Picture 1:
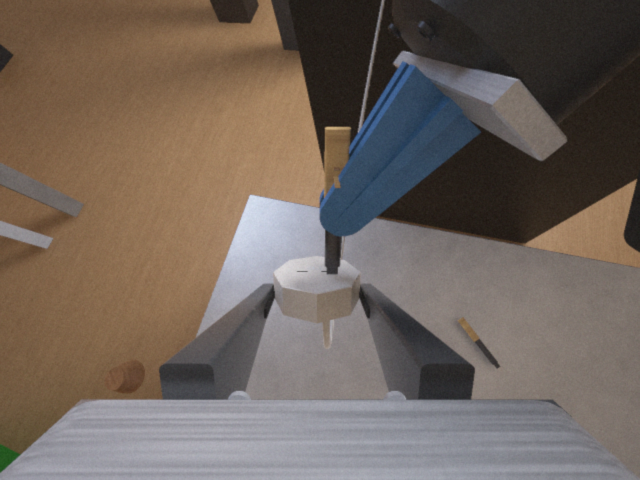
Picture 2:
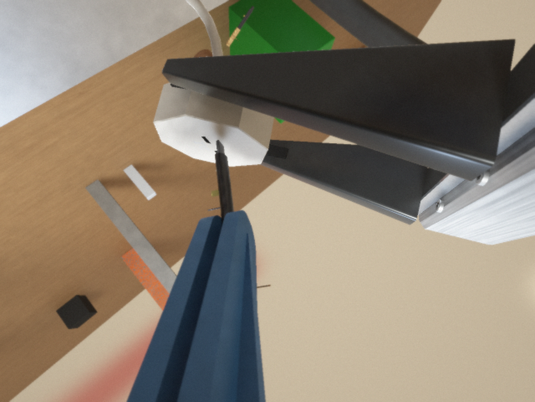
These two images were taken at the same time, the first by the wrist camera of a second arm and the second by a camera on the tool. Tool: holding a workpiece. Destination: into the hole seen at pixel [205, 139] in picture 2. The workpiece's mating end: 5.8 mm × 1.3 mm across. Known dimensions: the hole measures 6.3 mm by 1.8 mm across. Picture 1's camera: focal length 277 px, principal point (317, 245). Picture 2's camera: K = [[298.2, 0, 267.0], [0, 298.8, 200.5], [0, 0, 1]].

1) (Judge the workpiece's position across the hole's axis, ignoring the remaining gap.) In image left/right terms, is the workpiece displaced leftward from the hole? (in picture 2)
No

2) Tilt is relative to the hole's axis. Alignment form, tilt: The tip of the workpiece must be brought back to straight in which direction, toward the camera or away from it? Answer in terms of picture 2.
The tip must be brought back 9° toward the camera.

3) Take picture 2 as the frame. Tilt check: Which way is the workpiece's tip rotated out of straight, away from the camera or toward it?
The tip is rotated 9° away from the camera.

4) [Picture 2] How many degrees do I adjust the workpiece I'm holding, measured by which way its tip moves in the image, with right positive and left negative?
17°

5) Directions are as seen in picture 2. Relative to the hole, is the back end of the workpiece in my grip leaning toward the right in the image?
Yes

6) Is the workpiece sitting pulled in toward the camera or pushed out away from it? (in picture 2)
Pulled in toward the camera, 5.4 mm.

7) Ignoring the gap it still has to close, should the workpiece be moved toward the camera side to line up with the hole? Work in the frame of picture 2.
No

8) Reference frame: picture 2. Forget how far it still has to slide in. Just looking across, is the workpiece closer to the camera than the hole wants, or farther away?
closer
